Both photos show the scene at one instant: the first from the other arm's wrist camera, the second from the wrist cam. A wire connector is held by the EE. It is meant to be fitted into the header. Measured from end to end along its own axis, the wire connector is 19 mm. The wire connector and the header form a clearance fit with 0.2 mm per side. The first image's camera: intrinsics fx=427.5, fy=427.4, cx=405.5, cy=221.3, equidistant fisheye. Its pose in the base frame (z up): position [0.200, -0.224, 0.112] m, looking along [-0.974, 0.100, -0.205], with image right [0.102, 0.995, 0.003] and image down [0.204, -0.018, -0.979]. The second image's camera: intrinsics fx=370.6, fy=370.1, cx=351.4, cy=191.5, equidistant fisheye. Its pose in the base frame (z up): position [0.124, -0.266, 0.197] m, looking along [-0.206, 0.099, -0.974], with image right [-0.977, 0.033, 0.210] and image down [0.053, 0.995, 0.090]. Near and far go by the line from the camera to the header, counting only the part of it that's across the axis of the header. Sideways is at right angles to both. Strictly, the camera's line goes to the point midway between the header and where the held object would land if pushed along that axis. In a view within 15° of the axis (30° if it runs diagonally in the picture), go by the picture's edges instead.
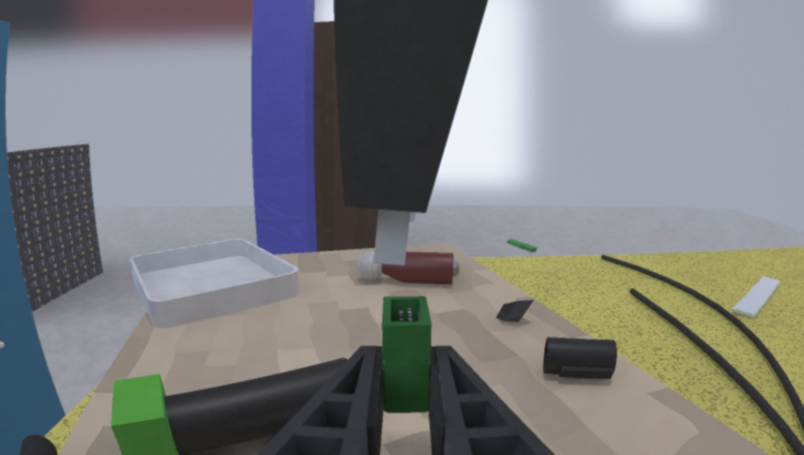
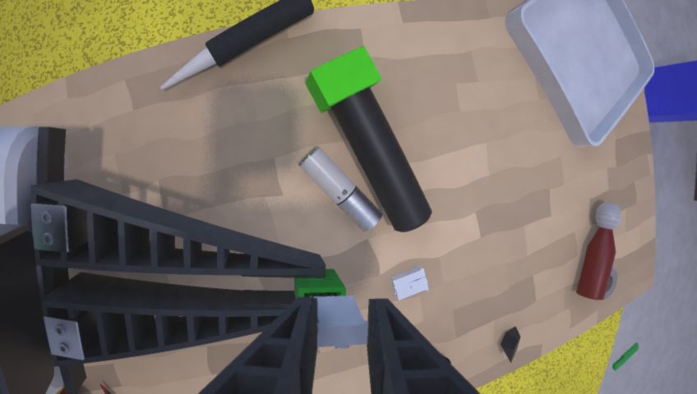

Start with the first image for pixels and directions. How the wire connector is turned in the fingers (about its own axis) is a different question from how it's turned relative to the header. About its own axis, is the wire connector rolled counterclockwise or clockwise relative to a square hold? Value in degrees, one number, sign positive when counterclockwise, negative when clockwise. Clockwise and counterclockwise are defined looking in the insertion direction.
-1
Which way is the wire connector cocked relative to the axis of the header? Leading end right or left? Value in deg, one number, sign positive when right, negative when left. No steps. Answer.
-6
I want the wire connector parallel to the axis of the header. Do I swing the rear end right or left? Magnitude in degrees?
left, 6 degrees
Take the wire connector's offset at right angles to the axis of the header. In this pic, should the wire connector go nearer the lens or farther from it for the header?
Nearer
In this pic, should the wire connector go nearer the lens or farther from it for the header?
Nearer
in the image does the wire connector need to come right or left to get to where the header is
right
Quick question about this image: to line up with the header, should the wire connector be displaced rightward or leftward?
It should be displaced rightward.
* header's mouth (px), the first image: [405, 309]
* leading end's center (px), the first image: [388, 255]
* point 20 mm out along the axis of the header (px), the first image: [405, 224]
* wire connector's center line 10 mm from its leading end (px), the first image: [393, 212]
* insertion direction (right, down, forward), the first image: [0.00, 0.98, 0.20]
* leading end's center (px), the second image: [333, 304]
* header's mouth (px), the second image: [322, 301]
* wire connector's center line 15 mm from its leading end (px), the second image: [340, 328]
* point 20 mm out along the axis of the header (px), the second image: [331, 324]
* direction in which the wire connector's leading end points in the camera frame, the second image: [-0.19, -0.19, 0.96]
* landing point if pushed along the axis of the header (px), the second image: [327, 291]
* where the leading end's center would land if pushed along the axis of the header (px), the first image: [389, 306]
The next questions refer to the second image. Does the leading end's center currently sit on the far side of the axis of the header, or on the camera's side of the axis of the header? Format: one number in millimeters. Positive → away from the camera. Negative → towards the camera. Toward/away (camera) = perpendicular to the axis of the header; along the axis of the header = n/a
-3
